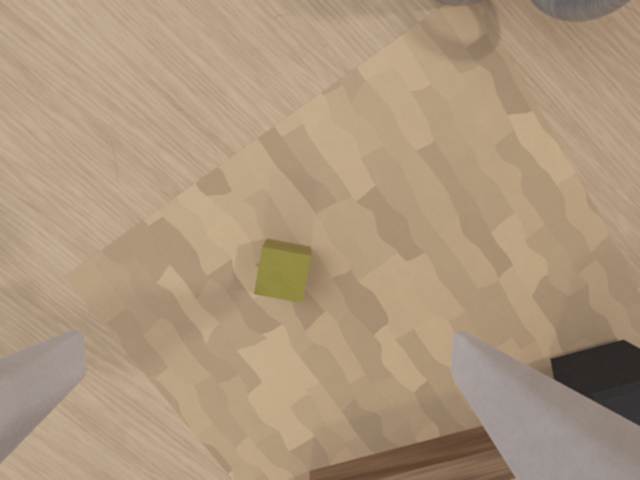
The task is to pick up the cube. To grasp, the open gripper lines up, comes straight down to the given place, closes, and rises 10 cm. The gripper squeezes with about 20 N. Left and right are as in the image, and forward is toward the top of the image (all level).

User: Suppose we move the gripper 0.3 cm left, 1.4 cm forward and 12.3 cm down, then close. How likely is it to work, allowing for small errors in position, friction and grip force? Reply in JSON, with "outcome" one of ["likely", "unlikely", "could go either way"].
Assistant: {"outcome": "could go either way"}

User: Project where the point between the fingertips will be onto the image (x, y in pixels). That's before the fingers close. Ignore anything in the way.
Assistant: (284, 234)

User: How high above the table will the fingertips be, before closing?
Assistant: 0.6 cm

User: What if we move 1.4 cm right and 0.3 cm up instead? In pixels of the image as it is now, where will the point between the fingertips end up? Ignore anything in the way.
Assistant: (321, 356)

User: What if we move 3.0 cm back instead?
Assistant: (273, 448)

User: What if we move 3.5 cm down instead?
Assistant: (279, 310)

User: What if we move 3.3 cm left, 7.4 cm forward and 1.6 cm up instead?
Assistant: (100, 53)
